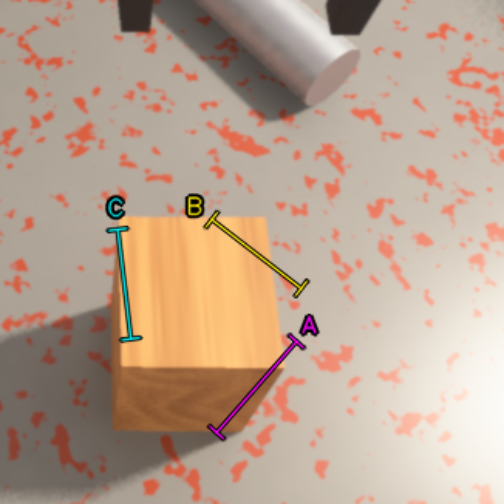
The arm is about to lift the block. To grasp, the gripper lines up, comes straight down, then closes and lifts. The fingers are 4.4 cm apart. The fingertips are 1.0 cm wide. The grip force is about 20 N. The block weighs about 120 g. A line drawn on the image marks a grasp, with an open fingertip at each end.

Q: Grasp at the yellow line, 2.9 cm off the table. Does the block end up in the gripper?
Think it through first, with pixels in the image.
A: Open fingertips: [211, 219] and [301, 288]
Way in: clear.
Between the pads: nothing. They close 0.6 cm to the side of it.
Answer: No.
